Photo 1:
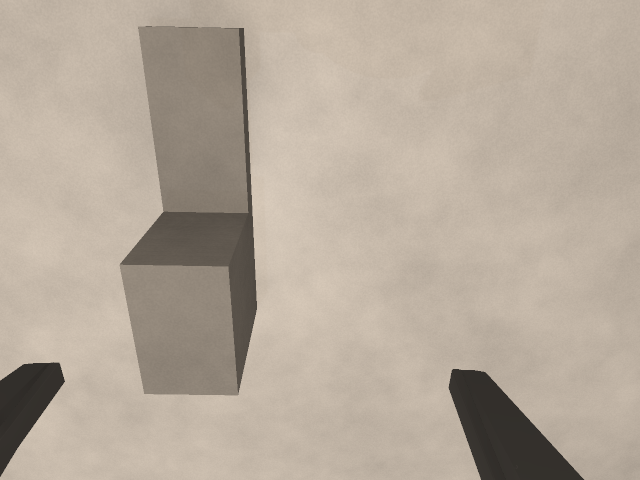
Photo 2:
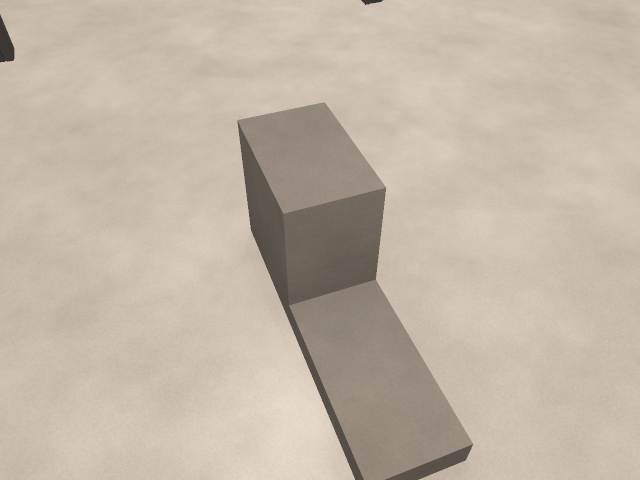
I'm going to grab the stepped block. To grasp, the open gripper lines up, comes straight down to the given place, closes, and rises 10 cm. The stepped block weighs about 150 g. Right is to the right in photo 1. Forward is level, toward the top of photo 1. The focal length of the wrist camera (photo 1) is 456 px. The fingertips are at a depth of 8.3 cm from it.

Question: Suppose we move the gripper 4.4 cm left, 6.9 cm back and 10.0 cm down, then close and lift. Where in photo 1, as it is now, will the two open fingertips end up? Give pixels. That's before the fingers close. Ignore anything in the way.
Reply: (116, 337) and (274, 340)

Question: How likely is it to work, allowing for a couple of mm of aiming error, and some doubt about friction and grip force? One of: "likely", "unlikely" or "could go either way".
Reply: likely
